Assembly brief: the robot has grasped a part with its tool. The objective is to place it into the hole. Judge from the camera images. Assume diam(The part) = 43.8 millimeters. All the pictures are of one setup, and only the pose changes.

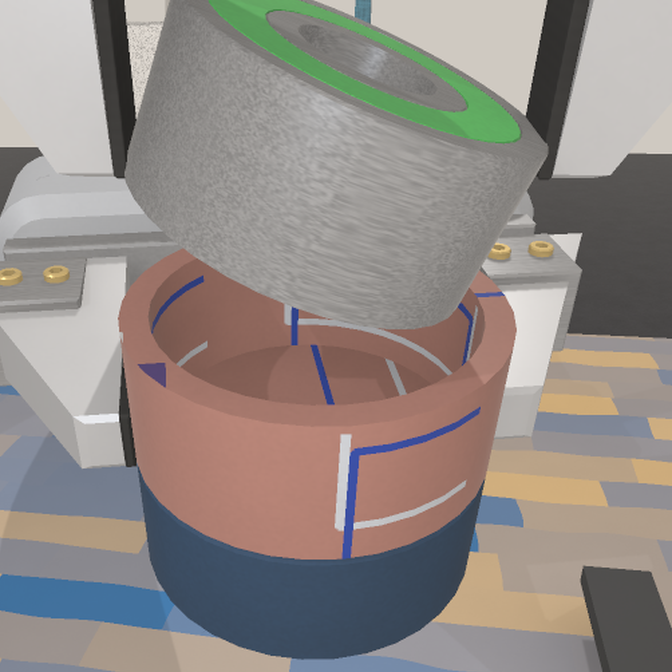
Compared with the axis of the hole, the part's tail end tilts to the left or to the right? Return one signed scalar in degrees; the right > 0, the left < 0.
21.0
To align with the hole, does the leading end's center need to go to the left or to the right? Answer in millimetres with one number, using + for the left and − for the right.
-2.4
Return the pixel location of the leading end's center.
[298, 222]
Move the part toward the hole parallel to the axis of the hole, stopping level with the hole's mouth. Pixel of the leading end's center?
[296, 313]

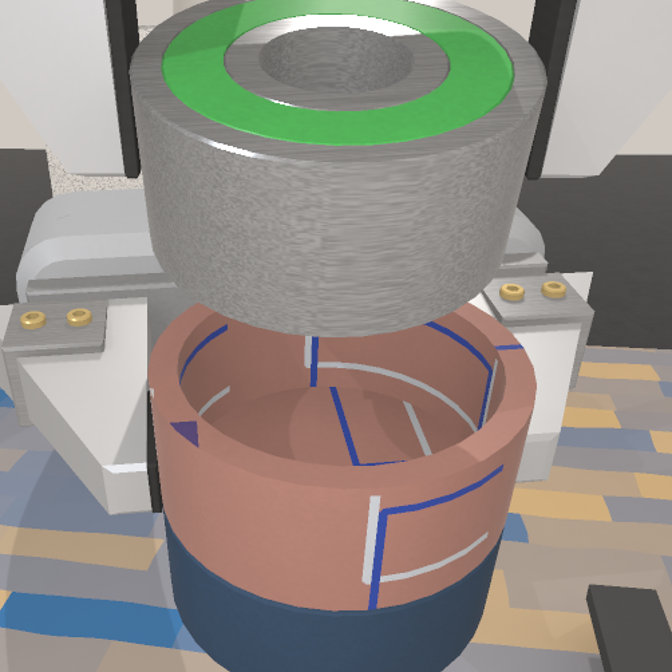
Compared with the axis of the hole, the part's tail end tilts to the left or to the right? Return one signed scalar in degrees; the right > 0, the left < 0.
0.9
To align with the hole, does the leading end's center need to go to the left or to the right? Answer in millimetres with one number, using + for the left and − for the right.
-2.6
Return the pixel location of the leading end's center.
[326, 221]
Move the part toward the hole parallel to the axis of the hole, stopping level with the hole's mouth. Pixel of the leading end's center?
[320, 354]
